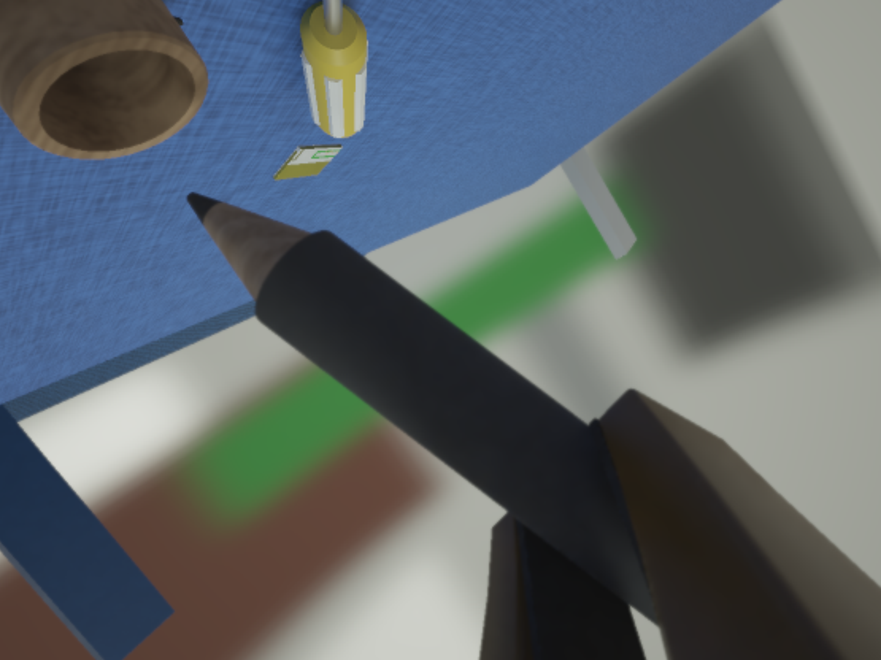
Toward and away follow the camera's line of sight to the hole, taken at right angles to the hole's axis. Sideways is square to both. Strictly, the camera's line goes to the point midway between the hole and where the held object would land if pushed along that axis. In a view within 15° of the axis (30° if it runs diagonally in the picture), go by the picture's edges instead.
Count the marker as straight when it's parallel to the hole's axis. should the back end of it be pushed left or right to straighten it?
left
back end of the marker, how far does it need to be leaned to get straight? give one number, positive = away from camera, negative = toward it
+15°
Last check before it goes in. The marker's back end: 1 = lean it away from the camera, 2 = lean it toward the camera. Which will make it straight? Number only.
1
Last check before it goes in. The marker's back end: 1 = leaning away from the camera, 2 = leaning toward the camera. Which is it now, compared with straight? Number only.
2
